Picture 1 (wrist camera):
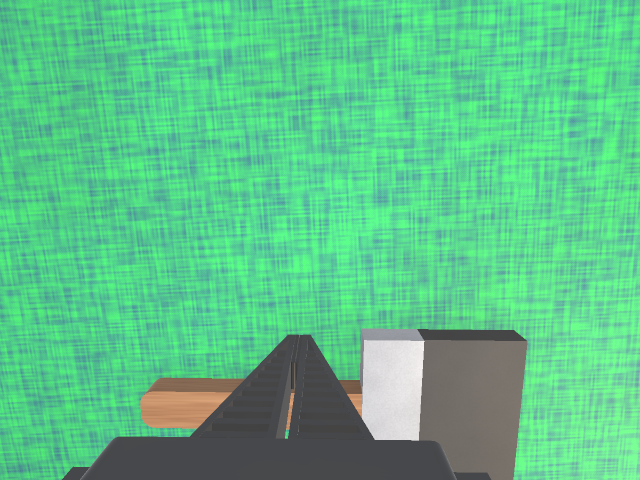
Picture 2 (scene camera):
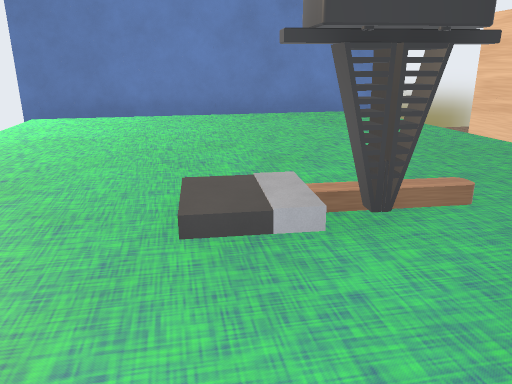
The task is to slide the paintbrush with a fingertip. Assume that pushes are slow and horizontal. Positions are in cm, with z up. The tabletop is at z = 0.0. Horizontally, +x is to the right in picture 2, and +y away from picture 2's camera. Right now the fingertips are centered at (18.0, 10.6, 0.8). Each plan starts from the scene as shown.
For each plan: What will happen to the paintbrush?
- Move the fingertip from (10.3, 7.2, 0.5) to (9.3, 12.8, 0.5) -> It slides, and turns clockwise by about 20° (seen from above).
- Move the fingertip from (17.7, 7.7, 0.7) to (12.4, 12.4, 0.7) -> It slides, and turns clockwise by about 15° (seen from above).
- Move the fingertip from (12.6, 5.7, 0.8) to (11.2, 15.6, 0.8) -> It slides, and turns clockwise by about 35° (seen from above).
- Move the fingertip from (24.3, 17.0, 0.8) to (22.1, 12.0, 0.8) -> It slides, and turns clockwise by about 20° (seen from above).
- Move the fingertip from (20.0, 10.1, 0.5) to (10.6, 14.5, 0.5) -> It slides along with almost no turn.
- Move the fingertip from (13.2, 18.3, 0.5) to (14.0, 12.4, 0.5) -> It slides along with almost no turn.
